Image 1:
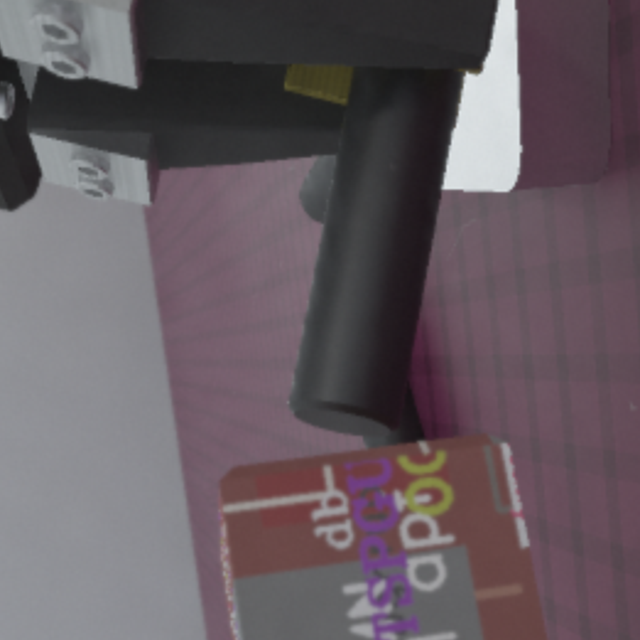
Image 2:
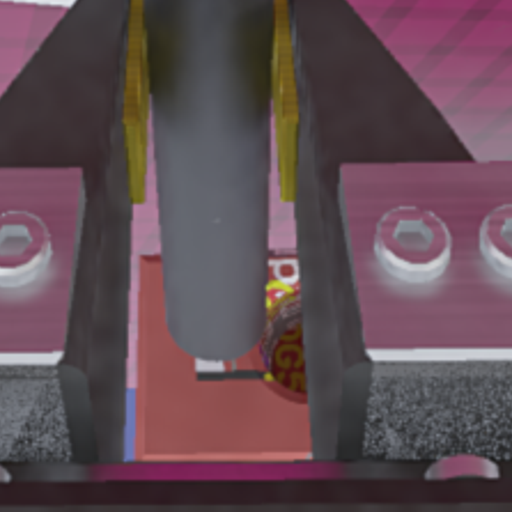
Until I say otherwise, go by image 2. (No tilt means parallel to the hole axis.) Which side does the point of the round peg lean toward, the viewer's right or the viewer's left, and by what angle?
The viewer's left, 6°
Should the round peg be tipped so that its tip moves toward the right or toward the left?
Its tip should move toward the right.
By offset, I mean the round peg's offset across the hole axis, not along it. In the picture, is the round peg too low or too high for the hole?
It's too high in the picture.
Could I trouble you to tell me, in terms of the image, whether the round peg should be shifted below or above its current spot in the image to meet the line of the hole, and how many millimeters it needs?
Below, 0.8 mm
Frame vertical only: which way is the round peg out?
Toward the top
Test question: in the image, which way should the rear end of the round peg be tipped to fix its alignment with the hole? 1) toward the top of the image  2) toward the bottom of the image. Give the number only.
2
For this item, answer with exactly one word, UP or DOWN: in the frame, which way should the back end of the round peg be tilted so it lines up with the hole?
DOWN
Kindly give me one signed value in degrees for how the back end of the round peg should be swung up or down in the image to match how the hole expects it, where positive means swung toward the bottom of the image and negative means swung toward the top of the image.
+19°
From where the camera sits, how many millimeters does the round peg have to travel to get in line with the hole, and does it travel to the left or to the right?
12.4 mm, to the right
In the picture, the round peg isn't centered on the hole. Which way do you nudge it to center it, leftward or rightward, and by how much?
Rightward, 12.4 mm
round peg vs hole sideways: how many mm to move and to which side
12.4 mm, right
